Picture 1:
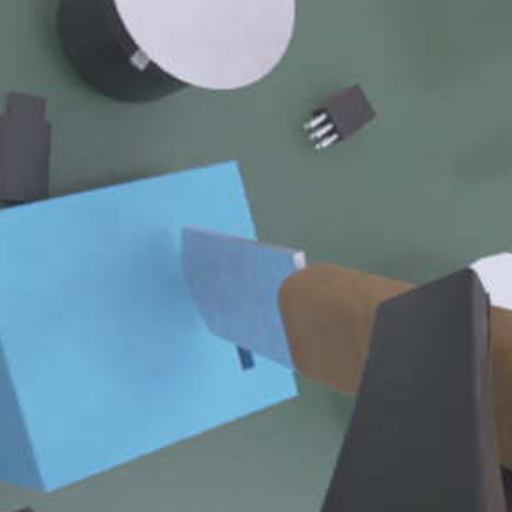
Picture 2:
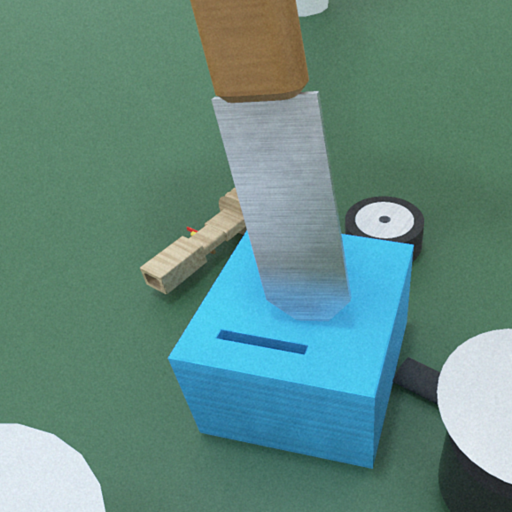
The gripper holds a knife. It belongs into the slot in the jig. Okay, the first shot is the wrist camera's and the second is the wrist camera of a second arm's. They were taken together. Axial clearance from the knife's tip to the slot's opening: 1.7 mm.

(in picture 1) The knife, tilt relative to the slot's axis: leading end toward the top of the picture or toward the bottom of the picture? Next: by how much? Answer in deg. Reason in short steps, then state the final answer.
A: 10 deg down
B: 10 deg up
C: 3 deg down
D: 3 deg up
Leading end at (187, 275)
50 mm back along its center line: (275, 305)
If it were straight, that would be at (299, 259)
The difference has a component of 43.4 px toward the bottom of the picture
At about 4.95 px/mm, that's 43.4 / 4.95 = 8.8 mm
Its tail end leans asin(8.8 / 50) = 10° that way, so its leading end points toward the top of the picture
Answer: B
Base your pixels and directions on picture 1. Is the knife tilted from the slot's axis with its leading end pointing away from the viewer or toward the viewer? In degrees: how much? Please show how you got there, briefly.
Leading end at (187, 275)
50 mm back along its center line: (275, 305)
If it were straight, that would be at (299, 259)
The difference has a component of 25.6 px toward the viewer
At about 4.28 px/mm, that's 25.6 / 4.28 = 6.0 mm
Its tail end leans asin(6.0 / 50) = 7° that way, so its leading end points away from the viewer
Answer: Away, 7 deg
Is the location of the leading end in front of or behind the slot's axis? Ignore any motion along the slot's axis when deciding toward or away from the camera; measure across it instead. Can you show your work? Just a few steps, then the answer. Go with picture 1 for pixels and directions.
Picture 1: leading end at (187, 275), slot at (235, 315)
Picture 2: leading end at (313, 319), slot at (261, 341)
Let g be the gap along the axis, d the offset away from picture 1's camera, and s the offset downward in picture 1
s ≈ -10.9 mm
In picture 1 it looks -10.4 mm out along the axis: 0.48 g + 0.88 d + 0.04 s = -10.4
In picture 2 it looks 3.0 mm out along the axis: 0.65 g - 0.58 d + 0.49 s = 3.0
Solving: g = 1.8 mm, d = -12.3 mm
Answer: In front
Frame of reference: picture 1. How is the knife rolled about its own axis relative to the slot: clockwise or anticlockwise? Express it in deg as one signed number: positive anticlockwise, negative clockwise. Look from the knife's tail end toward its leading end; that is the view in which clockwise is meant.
3
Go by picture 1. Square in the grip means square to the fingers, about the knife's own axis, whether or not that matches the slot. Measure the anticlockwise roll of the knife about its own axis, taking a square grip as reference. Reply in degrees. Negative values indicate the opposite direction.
-18
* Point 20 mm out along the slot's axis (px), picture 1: (277, 312)
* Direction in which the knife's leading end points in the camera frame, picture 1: [-0.57, -0.14, 0.81]
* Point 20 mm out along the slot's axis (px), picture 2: (251, 294)
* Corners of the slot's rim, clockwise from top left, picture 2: (220, 329), (308, 344), (304, 354), (215, 337)
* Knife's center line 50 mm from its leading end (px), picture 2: (279, 165)
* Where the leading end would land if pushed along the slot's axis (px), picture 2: (313, 323)
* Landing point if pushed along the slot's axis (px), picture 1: (184, 275)
